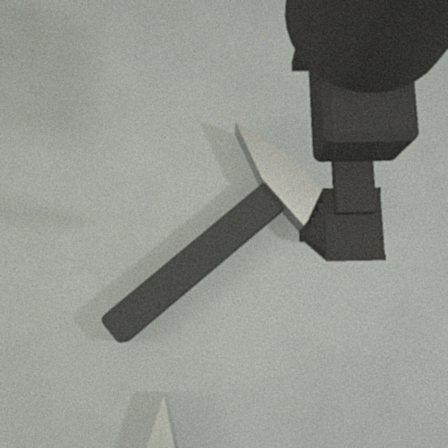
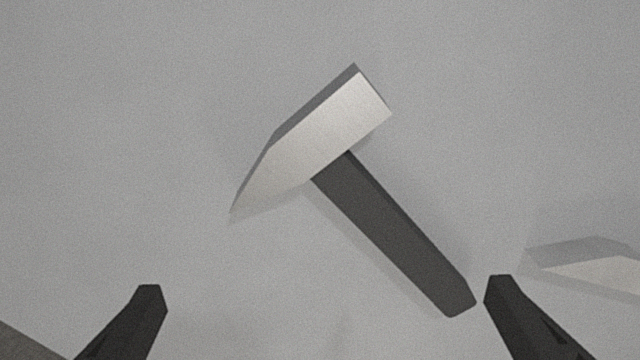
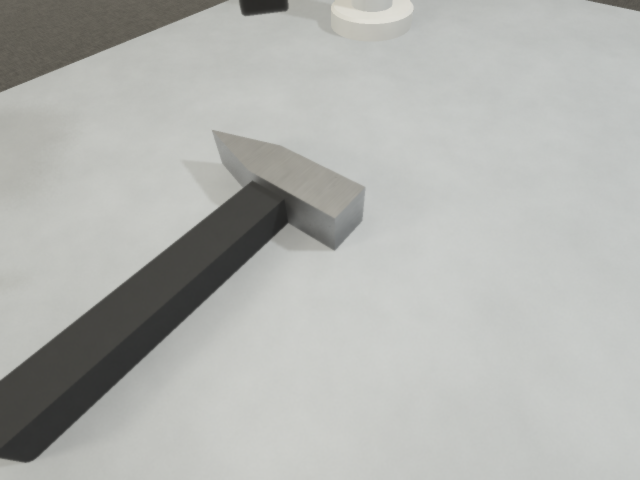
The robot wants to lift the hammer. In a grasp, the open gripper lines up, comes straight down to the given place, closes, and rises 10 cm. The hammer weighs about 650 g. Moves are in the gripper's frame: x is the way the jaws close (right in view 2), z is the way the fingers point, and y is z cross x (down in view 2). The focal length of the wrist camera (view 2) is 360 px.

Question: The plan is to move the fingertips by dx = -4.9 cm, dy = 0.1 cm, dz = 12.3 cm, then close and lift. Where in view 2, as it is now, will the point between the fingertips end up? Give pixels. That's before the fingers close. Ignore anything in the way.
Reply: [241, 147]

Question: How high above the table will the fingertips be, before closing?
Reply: 1.1 cm

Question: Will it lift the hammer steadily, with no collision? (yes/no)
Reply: no

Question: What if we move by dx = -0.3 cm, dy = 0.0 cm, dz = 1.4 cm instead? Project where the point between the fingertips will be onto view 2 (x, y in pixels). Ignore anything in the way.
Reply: [314, 262]

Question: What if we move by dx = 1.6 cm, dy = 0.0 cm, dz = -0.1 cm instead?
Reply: [377, 293]

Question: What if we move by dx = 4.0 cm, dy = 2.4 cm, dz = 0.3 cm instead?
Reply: [440, 334]

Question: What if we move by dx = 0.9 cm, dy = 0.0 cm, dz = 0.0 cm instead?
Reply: [352, 292]
